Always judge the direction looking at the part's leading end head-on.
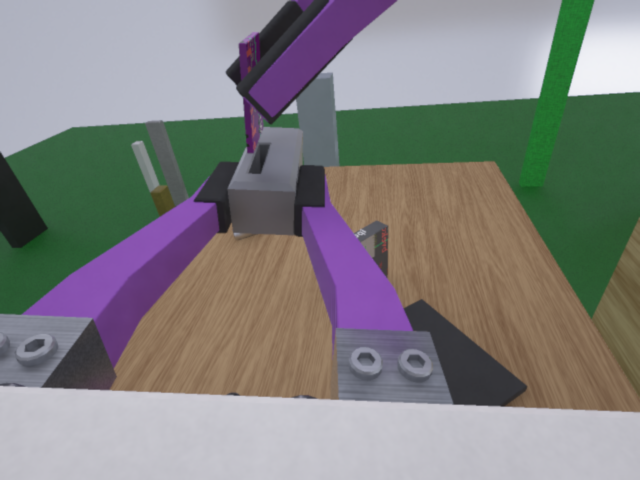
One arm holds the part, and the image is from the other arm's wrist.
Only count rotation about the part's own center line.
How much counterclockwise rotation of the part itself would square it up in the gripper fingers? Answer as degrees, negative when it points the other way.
-18

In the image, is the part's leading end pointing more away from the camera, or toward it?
Away
